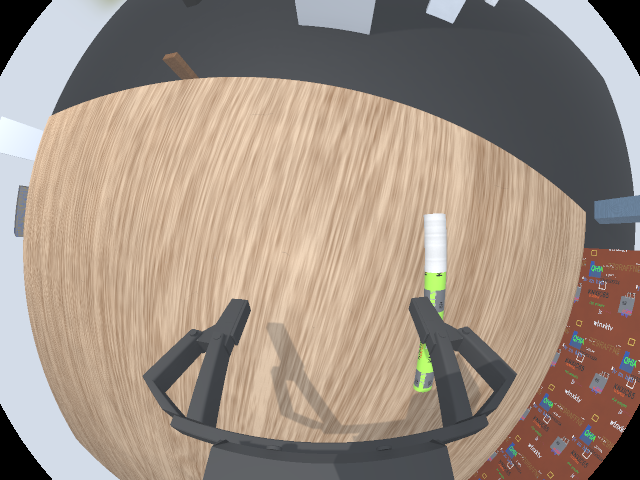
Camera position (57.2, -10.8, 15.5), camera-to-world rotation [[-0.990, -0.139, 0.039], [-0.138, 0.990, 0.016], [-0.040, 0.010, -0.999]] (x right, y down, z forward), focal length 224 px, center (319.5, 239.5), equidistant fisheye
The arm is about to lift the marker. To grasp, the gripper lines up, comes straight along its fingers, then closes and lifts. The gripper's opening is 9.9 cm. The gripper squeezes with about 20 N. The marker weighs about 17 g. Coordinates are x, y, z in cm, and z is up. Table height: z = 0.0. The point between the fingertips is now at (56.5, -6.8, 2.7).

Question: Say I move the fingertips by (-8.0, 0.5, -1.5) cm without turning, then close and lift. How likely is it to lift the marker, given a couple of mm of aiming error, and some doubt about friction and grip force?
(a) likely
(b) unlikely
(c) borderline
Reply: a

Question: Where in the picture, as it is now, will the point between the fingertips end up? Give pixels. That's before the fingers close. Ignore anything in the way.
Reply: (436, 316)
